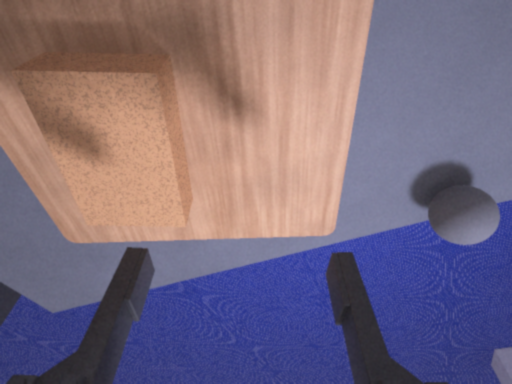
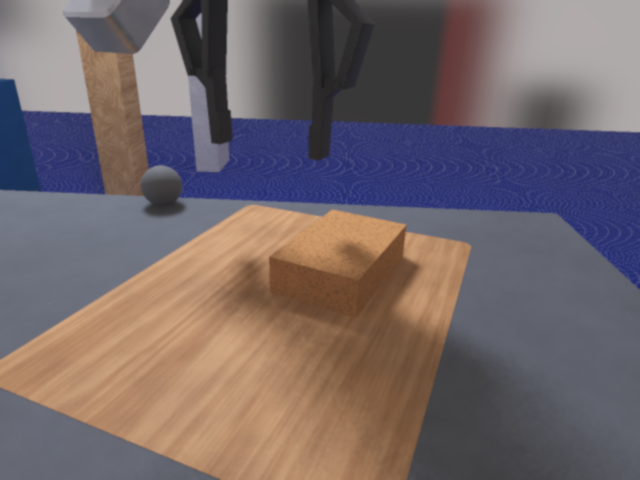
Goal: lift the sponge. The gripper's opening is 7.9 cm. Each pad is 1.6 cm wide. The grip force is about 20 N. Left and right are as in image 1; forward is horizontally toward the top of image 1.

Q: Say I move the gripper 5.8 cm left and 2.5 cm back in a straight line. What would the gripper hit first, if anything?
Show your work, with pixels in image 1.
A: Path of the gripper's tip: (240, 261) to (126, 290)
Height above the table: 8.3 cm to 8.3 cm
Nothing is in the way.
Answer: Nothing
